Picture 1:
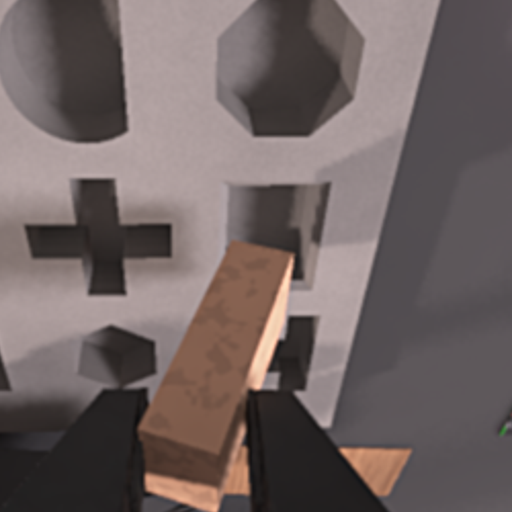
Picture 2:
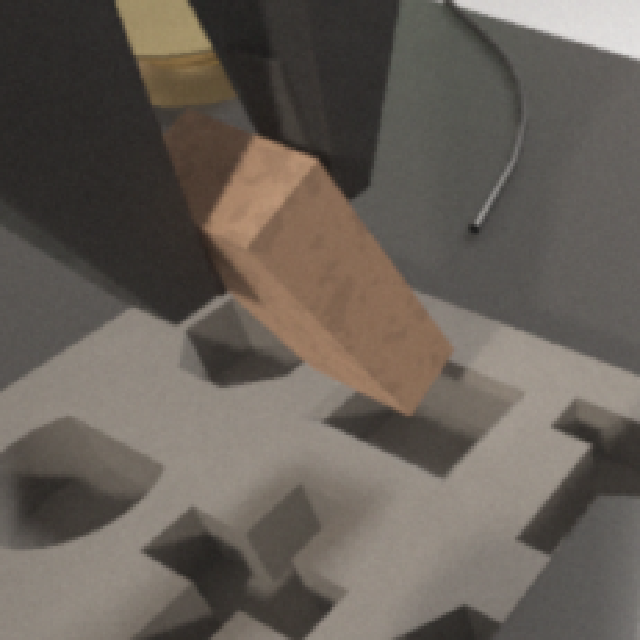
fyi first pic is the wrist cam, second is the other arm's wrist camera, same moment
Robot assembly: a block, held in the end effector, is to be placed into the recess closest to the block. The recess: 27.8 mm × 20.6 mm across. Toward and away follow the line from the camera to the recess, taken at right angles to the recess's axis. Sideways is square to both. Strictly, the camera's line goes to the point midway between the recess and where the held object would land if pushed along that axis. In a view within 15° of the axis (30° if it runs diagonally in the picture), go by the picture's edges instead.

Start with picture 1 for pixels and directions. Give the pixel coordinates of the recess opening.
(269, 240)

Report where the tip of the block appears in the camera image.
(258, 282)

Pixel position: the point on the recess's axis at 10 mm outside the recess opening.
(274, 266)

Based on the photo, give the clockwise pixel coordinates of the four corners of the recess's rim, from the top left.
(229, 189), (321, 189), (305, 285), (224, 285)

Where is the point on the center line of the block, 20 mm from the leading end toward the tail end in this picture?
(231, 348)

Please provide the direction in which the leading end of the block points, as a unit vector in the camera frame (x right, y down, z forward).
[0.33, -0.68, 0.65]

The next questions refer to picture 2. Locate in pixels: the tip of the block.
(383, 359)

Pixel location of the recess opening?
(416, 405)

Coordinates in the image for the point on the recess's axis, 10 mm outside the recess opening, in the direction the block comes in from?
(404, 365)

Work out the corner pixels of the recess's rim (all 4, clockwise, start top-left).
(318, 414), (395, 347), (512, 395), (440, 471)

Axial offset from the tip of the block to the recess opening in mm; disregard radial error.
14.9 mm

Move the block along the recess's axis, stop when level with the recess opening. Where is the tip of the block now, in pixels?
(402, 420)

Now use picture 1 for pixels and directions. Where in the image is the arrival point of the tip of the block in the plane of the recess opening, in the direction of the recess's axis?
(252, 242)

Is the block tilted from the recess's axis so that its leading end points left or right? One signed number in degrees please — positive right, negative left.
21

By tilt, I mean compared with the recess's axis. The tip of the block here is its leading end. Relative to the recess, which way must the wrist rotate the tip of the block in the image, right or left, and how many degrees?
Left, 21 degrees

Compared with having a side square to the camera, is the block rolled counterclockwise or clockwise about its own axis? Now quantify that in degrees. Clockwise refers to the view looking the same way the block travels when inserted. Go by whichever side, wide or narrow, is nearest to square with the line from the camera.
12 deg counterclockwise

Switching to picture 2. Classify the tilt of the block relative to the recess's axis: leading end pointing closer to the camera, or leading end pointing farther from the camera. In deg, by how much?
17 deg farther
